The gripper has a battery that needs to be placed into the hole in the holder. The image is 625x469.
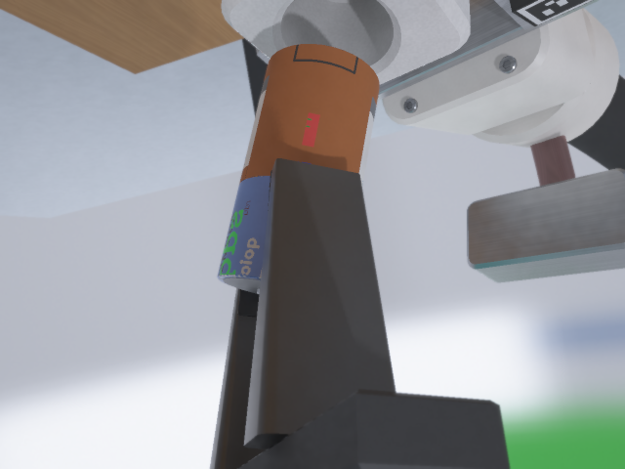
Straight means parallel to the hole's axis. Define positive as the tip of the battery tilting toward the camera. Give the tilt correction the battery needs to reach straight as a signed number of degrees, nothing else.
-8.9
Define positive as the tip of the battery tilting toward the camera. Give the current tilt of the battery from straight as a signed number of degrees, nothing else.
8.9
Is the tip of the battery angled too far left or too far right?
Too far right
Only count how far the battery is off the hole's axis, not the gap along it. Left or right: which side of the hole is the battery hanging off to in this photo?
left
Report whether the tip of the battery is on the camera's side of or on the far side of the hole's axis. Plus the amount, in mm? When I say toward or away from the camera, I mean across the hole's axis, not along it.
1.1 mm to the camera's side
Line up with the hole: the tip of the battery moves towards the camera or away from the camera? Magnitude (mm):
1.1 mm away
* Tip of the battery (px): (323, 78)
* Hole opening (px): (336, 39)
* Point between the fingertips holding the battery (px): (293, 217)
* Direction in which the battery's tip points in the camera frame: [0.18, -0.95, 0.25]
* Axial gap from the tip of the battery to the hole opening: 12.9 mm
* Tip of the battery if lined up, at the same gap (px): (332, 82)
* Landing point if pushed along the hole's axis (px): (328, 35)
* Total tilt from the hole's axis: 10.2 degrees
